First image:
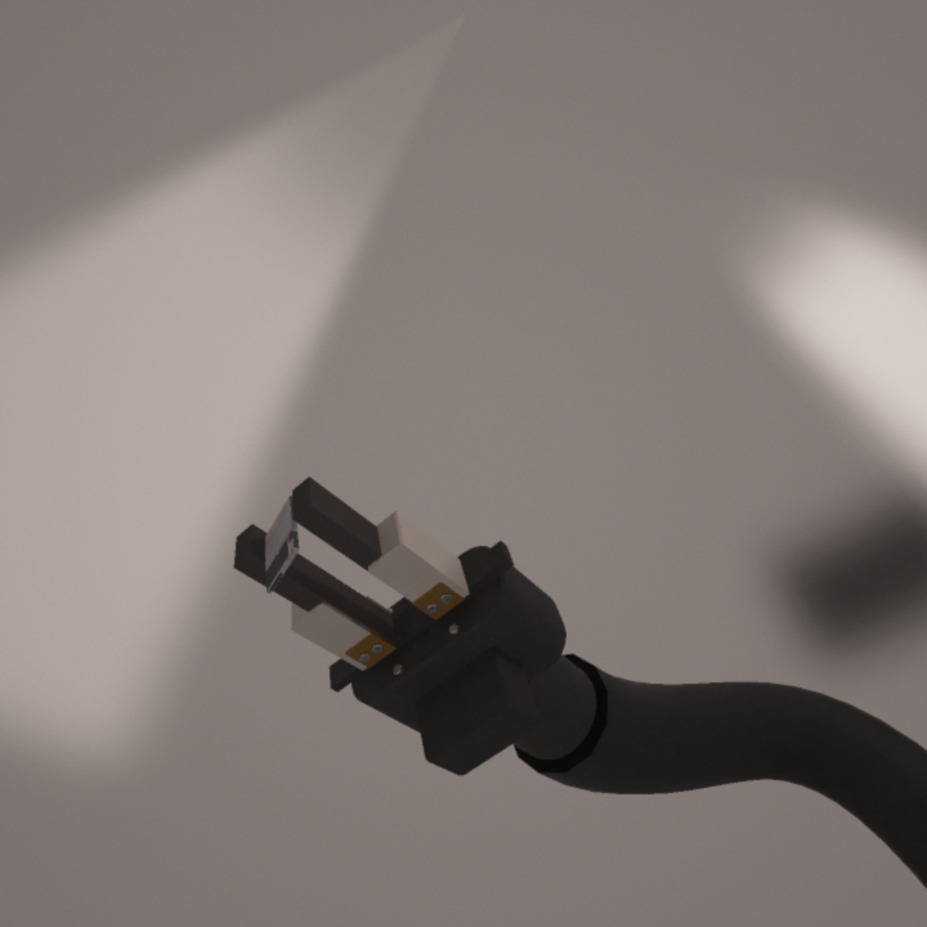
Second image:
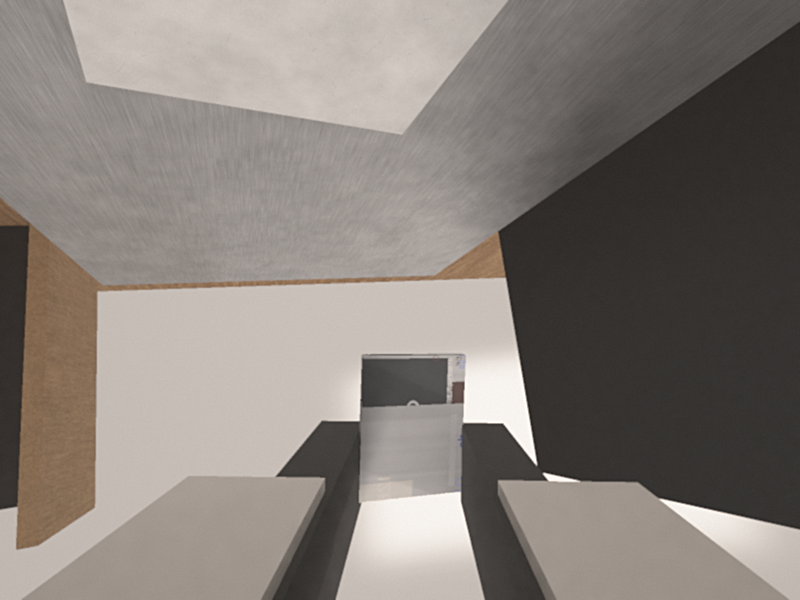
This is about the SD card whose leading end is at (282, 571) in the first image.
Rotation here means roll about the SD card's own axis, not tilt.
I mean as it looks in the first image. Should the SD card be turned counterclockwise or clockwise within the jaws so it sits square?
clockwise
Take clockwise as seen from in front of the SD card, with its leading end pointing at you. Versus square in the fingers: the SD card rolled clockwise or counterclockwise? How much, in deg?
counterclockwise, 18°
